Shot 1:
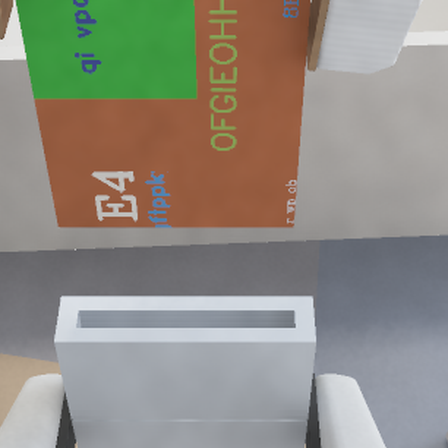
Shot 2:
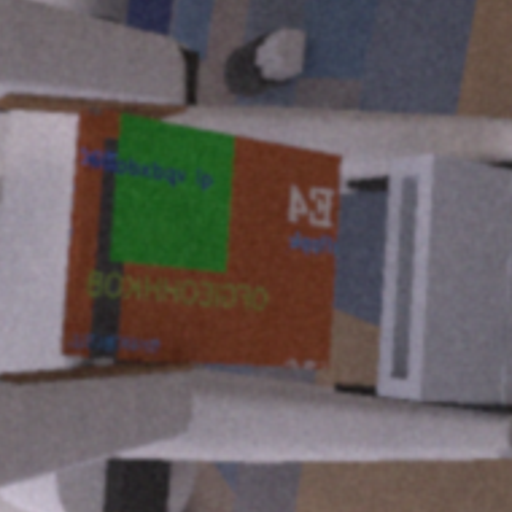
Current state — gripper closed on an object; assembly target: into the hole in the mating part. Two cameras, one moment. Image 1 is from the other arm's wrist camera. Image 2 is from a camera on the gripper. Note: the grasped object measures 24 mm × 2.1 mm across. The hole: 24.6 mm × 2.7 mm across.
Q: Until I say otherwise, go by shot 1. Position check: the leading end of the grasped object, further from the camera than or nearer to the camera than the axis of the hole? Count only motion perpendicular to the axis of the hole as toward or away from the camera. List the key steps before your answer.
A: Shot 1: leading end at (176, 222), hole at (186, 318)
Shot 2: leading end at (330, 262), hole at (404, 276)
Let g be the gap along the axis, d the offset away from shot 1's camera, and s the offset to the right in shot 1
s ≈ -0.4 mm
In shot 1 it looks 9.9 mm out along the axis: 0.7 g + 0.71 d = 9.9
In shot 2 it looks 8.2 mm out along the axis: 0.72 g - 0.69 d - 0.11 s = 8.2
Solving: g = 12.7 mm, d = 1.4 mm
Answer: further
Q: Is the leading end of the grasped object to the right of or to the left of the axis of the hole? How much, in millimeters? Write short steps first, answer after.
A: Leading end at (176, 222), hole at (186, 318)
Gap along the axis ≈ 12.7 mm
Pushed straight in, it lands at (181, 310)
Its miss has a component of 4.0 px to the left
Scale that way ≈ 8.82 px/mm
Offset = 4.0 / 8.82 = 0.5 mm
Answer: 0.5 mm left
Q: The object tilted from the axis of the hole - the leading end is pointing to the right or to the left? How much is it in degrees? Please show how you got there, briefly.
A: Leading end at (176, 222)
20 mm back along its center line: (165, 36)
If it were straight, that would be at (165, 35)
The difference has a component of 0.4 px to the right
At about 11.75 px/mm, that's 0.4 / 11.75 = 0.0 mm
Its rear end leans asin(0.0 / 20) = 0° that way
Answer: 0 deg
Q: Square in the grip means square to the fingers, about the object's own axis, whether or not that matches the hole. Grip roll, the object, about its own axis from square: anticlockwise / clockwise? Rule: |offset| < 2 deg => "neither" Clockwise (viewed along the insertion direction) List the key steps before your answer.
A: Across its leading end, its midline runs from (59, 221) to (293, 222)
Square in the fingers, that would run from (59, 221) to (293, 222)
So it's rolled about 0°
Answer: neither
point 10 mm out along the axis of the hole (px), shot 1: (182, 250)
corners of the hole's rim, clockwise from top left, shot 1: (78, 310), (294, 310), (295, 327), (75, 327)
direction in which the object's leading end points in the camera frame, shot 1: [0.00, 0.60, 0.80]
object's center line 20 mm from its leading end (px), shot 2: (179, 243)
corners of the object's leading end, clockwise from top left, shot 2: (331, 157), (343, 155), (330, 369), (318, 368)
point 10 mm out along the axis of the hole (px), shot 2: (341, 269)
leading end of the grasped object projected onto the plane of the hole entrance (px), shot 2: (413, 272)
